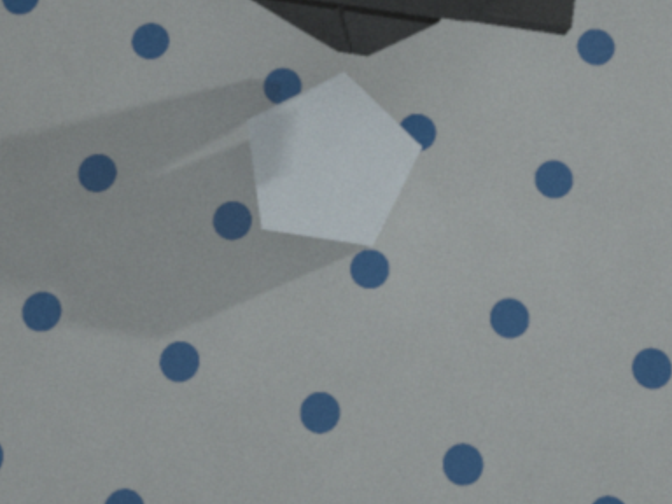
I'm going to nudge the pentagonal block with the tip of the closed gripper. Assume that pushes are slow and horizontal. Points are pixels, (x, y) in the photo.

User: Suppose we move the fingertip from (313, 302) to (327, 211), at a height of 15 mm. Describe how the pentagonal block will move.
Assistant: It slides along with almost no turn.
